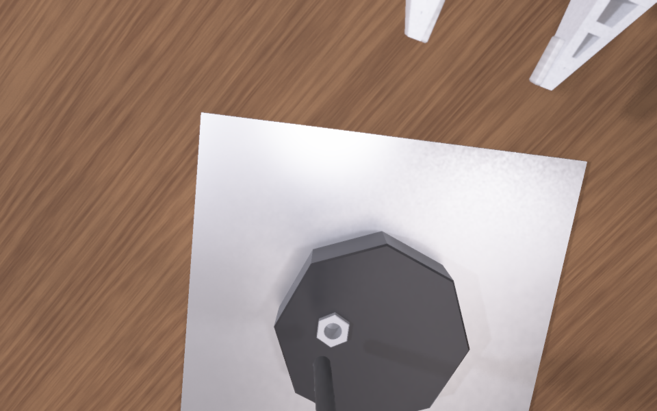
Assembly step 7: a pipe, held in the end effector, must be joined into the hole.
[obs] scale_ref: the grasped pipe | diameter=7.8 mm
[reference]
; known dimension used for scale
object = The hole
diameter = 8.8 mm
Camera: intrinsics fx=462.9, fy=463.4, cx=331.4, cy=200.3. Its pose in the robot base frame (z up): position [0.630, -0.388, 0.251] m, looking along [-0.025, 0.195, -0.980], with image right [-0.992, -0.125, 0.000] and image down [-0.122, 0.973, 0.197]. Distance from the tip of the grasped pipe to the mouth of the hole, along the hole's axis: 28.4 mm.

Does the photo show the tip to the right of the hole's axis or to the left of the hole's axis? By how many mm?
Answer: Left, 5 mm
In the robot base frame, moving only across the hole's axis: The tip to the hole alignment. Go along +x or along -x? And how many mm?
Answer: -x, 5 mm
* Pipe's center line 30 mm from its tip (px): [325, 406]
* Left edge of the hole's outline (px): [324, 331]
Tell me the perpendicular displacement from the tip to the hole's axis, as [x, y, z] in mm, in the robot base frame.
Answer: [-4.9, -1.6, 0.0]
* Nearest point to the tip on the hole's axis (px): [333, 361]
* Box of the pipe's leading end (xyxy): [313, 356, 330, 371]
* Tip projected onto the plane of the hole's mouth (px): [323, 333]
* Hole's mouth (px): [333, 331]
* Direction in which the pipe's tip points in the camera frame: [-0.07, -0.20, 0.98]
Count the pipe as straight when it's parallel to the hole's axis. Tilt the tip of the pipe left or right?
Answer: Right
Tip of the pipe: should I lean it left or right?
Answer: Right.
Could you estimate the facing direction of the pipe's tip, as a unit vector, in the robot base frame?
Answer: [0.07, 0.01, -1.00]
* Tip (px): [321, 364]
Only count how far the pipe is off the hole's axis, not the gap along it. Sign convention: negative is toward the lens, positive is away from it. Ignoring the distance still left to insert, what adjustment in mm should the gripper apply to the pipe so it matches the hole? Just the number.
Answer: -1
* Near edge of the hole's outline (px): [333, 323]
